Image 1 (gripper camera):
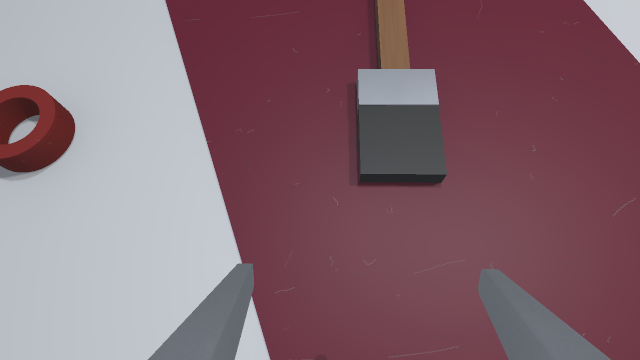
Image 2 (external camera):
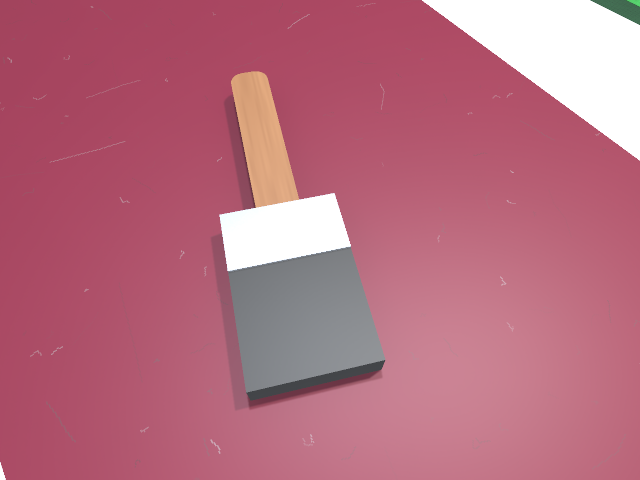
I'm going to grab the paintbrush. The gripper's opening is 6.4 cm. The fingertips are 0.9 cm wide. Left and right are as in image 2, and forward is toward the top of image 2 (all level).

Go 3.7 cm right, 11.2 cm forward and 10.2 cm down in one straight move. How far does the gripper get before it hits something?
About 12.3 cm
